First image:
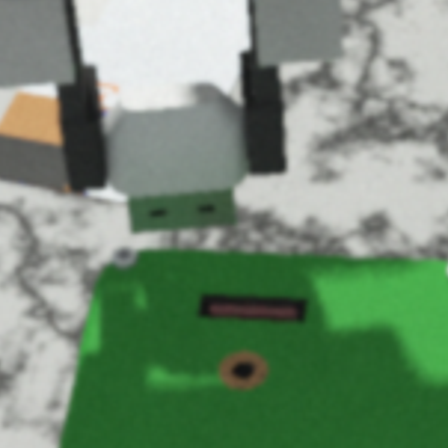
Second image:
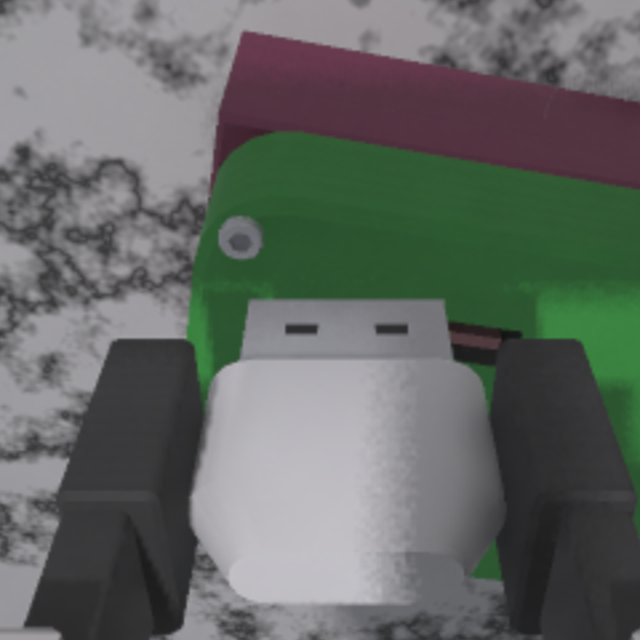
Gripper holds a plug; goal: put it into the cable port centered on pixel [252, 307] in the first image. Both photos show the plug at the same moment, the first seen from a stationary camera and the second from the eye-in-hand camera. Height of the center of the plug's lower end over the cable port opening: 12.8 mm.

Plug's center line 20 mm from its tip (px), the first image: (175, 144)
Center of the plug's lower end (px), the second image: (346, 320)
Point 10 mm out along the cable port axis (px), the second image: (445, 392)
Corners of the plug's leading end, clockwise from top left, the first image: (129, 213), (235, 204), (237, 225), (130, 235)
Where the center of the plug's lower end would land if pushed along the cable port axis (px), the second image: (346, 255)
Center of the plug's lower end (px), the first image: (183, 219)
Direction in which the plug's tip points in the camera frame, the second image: [0.00, -0.57, 0.82]
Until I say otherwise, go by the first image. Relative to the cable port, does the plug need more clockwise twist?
Yes.
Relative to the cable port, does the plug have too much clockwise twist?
No.
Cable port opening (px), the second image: (438, 339)
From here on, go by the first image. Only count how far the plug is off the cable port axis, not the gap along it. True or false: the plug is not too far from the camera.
False
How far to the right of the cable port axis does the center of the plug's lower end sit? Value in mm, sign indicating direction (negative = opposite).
-12.0
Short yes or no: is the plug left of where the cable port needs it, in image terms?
Yes
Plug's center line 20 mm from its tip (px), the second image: (346, 457)
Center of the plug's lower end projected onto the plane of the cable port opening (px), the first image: (187, 264)
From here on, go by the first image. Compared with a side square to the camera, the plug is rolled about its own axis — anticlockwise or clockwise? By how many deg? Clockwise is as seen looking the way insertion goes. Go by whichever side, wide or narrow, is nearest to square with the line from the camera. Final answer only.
1° clockwise
